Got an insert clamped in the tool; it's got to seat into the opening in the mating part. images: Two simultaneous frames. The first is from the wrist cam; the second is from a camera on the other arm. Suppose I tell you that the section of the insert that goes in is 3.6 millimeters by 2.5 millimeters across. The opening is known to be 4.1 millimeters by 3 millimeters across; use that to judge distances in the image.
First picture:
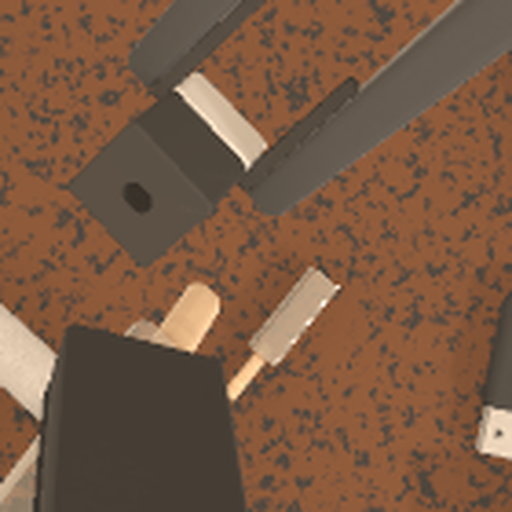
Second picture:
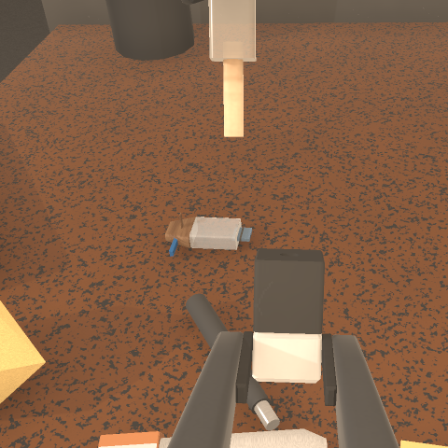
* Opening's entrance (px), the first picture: [137, 197]
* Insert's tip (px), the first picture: [203, 298]
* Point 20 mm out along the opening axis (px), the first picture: [65, 265]
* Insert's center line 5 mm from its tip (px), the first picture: [186, 324]
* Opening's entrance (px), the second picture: [289, 254]
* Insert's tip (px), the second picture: [233, 136]
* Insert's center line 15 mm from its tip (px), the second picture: [233, 51]
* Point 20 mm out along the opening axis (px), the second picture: [292, 156]
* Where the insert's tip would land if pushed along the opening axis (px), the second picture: [232, 265]
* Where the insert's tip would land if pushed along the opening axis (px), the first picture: [269, 207]
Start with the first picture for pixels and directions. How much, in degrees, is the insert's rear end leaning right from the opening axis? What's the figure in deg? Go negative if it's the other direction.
1
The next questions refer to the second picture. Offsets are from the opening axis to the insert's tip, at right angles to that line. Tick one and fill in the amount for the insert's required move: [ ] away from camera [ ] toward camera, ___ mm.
Away from camera, 11 mm
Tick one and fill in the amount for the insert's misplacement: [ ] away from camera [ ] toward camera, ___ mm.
Toward camera, 11 mm
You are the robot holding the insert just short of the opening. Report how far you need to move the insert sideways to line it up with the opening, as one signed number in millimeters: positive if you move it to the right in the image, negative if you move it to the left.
+11 mm
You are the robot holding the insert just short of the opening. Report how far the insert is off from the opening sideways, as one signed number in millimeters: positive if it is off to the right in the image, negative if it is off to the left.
-11 mm
